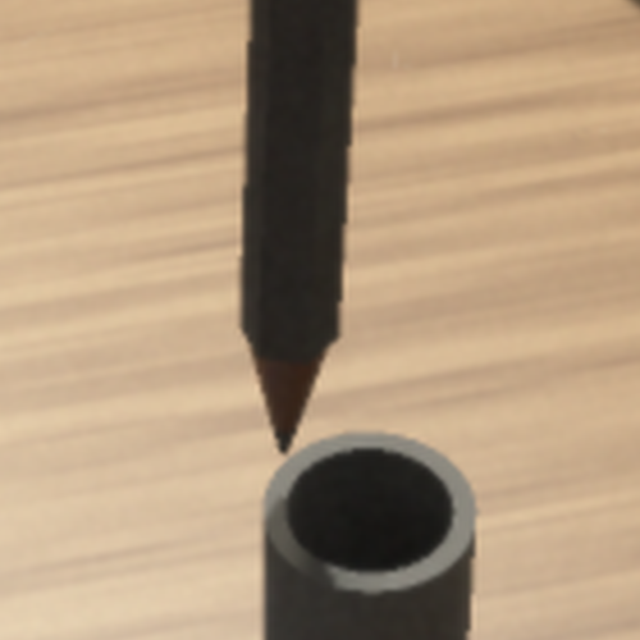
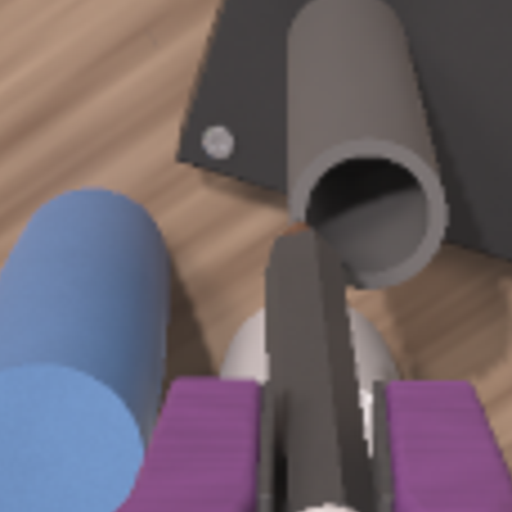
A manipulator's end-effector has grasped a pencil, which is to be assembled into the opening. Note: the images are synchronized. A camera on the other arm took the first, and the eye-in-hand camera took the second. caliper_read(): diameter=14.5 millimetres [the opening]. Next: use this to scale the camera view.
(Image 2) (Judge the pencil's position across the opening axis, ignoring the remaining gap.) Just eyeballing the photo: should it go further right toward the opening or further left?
It should go further right.
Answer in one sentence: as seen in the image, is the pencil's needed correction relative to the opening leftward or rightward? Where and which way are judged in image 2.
Its needed correction is rightward.
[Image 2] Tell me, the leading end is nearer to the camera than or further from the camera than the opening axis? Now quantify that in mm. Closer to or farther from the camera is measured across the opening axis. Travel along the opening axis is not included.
nearer, 1 mm
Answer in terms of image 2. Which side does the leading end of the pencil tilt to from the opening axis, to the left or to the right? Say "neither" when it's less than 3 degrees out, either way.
neither
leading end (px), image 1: (283, 451)
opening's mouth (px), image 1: (369, 509)
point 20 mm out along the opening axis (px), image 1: (374, 343)
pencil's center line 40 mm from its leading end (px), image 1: (300, 90)
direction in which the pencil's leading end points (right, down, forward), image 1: [-0.03, 0.77, 0.64]
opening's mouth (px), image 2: (367, 215)
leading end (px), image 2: (298, 222)
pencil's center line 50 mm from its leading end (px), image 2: (314, 404)
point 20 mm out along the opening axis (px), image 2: (376, 280)
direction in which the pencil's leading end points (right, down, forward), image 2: [-0.02, -0.19, 0.98]
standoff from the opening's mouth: 4 mm
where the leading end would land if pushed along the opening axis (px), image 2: (298, 211)
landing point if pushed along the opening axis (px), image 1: (283, 480)
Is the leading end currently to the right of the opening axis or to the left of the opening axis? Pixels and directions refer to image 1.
left
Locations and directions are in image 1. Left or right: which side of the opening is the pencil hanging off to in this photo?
left
